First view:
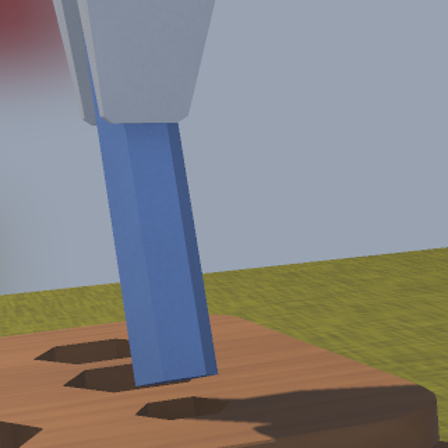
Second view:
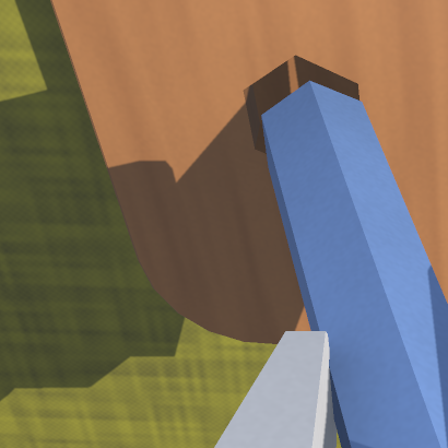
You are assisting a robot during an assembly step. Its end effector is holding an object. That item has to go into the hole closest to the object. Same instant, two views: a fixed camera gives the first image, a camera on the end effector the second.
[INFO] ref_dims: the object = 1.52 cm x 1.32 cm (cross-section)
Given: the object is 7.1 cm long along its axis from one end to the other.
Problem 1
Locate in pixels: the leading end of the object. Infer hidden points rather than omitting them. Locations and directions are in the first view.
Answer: [177, 380]
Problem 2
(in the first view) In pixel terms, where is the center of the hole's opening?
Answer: [182, 407]
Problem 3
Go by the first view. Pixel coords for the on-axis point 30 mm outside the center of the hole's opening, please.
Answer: [167, 239]
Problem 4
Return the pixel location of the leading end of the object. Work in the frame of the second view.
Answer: [314, 135]
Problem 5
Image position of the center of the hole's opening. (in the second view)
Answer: [304, 117]
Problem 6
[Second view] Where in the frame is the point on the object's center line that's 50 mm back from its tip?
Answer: [402, 397]
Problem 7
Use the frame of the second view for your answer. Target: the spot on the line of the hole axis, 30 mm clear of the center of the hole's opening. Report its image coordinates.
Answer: [284, 255]
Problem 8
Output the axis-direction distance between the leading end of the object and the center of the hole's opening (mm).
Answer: 4.7 mm
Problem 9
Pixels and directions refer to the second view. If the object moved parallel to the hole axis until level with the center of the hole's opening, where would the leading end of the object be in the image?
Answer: [316, 116]
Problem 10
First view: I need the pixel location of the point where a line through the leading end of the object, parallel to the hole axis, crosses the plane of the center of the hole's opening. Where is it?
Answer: [179, 406]
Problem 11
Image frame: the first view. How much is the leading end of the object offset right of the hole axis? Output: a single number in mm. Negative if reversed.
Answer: -0.5
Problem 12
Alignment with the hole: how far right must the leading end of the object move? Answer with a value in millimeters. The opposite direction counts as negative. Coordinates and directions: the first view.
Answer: 0.5
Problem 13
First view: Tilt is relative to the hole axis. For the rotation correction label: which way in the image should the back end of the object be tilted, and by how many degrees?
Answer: Right, 4°
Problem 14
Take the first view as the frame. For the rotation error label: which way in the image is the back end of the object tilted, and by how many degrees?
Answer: Left, 4°
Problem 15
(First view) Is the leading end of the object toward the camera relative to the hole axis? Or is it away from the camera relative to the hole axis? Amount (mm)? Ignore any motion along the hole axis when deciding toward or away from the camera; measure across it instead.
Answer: Away, 1.6 mm
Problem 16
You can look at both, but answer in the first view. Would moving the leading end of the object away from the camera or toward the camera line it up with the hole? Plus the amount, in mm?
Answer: Toward, 1.6 mm
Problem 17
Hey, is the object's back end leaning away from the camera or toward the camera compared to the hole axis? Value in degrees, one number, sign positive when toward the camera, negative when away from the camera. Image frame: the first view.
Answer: -13
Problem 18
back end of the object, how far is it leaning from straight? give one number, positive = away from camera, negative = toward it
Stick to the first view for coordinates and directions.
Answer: +13°
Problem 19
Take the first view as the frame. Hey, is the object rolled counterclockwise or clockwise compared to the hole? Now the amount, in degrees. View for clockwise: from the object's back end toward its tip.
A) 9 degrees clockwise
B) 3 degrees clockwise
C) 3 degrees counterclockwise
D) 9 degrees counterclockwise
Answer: B
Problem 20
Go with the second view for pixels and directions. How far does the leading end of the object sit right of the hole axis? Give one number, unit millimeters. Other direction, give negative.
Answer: 1.6
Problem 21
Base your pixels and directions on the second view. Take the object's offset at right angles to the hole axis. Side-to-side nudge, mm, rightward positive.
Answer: -1.6 mm
